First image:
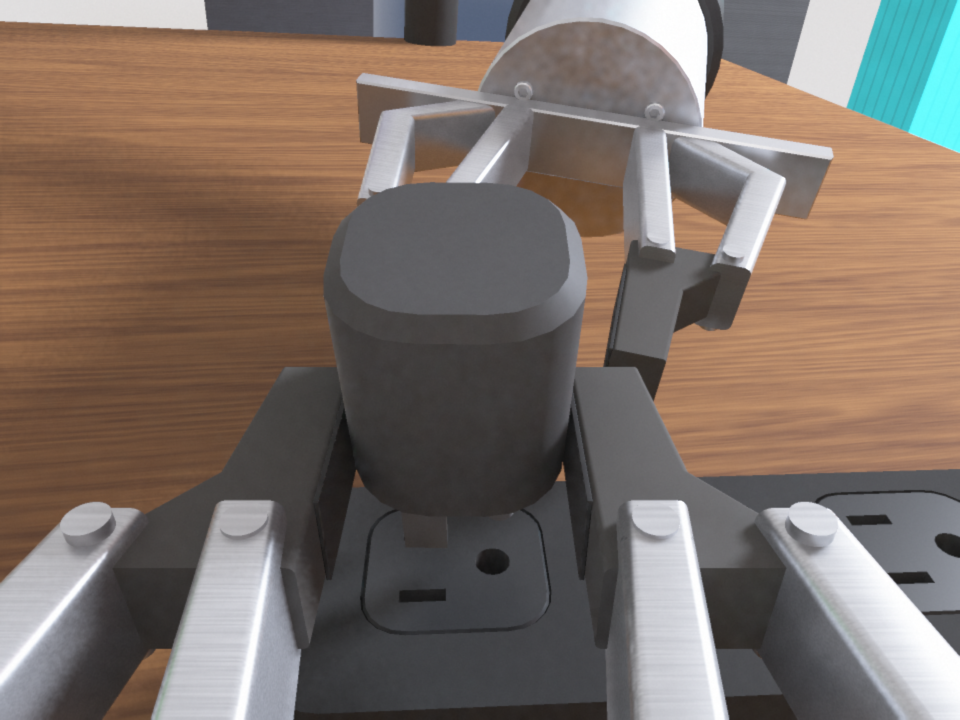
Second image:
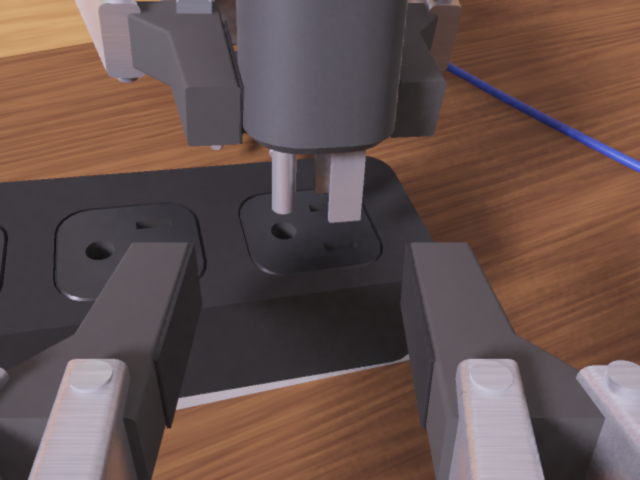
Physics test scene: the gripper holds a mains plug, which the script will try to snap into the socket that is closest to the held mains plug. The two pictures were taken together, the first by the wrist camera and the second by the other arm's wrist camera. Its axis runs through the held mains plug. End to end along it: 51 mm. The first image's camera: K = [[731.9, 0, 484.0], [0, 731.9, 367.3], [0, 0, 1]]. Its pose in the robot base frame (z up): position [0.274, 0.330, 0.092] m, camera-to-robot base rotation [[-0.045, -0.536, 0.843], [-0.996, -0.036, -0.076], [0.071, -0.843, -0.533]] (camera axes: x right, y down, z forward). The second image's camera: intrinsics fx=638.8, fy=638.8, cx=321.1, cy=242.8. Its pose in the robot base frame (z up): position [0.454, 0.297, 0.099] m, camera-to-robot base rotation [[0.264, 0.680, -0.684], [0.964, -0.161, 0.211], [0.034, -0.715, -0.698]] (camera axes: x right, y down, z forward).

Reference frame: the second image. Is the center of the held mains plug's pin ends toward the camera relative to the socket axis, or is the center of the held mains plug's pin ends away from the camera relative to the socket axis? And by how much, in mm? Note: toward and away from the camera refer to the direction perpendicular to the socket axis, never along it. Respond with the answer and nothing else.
3.4 mm toward
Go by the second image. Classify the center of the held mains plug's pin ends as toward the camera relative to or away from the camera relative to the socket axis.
toward
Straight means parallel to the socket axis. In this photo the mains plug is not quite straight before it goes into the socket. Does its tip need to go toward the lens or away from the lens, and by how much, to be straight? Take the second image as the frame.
Away from the lens, 12°
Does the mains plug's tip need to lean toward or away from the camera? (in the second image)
It needs to lean away from the camera.
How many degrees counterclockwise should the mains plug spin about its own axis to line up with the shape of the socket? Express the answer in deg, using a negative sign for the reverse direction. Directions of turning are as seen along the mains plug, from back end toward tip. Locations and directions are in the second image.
3
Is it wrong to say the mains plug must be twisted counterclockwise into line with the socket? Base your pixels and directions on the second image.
No
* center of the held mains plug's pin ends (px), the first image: [461, 509]
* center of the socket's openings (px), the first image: [455, 562]
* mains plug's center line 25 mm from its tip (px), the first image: [459, 402]
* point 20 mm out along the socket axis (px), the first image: [452, 465]
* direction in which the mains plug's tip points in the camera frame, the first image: [-0.01, 0.71, 0.71]
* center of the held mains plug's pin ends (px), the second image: [311, 208]
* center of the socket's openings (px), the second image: [309, 227]
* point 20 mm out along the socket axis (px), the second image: [318, 152]
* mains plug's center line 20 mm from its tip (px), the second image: [315, 115]
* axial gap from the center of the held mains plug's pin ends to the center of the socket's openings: 8.5 mm
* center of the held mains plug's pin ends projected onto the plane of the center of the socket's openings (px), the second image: [308, 238]
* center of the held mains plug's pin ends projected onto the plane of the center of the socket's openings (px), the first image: [462, 547]
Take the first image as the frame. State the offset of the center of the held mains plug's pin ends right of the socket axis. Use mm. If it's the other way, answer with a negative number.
1.2
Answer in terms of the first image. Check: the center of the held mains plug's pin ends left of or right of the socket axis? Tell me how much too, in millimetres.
1.2 mm right
